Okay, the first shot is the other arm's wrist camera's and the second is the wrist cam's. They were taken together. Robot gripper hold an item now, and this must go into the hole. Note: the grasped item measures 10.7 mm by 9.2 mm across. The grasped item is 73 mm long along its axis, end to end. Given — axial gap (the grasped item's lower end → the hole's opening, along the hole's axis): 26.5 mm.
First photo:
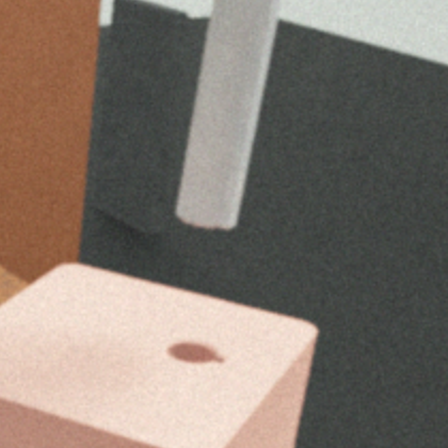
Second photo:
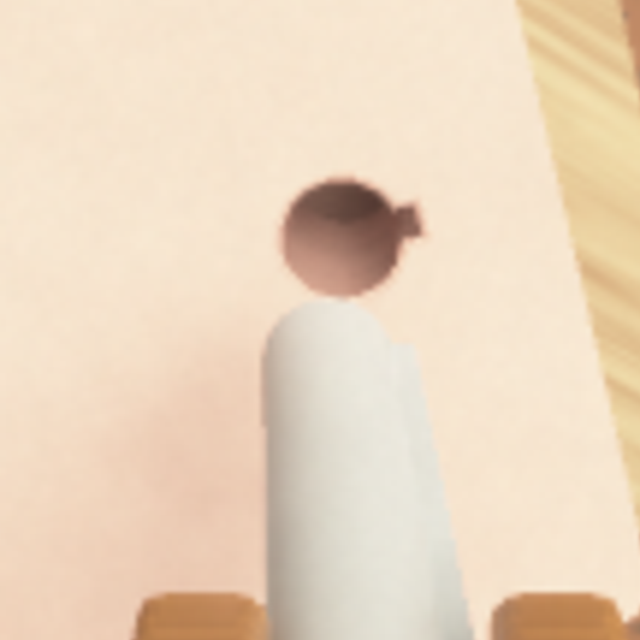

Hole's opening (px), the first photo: (191, 350)
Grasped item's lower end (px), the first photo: (202, 217)
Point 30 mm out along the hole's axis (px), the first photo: (214, 196)
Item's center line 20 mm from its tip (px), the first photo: (223, 104)
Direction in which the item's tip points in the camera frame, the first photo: [-0.08, 0.85, 0.52]
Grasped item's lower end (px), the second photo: (327, 360)
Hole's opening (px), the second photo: (341, 241)
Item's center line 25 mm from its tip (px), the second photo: (338, 471)
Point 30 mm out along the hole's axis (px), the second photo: (335, 346)
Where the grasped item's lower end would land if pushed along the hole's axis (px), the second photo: (333, 267)
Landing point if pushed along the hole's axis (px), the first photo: (182, 353)

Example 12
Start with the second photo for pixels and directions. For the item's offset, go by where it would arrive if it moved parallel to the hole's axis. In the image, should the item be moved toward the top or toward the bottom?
Top

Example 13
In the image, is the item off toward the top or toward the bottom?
Bottom

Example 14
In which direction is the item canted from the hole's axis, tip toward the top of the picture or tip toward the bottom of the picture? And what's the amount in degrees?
0°

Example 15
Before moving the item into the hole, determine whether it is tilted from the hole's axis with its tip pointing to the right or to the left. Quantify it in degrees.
2° left

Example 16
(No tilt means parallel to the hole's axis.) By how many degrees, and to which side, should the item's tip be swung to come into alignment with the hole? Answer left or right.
2 degrees, right

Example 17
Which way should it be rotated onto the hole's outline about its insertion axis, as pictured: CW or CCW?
CCW

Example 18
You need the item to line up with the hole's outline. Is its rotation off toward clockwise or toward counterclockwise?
It's off toward clockwise.
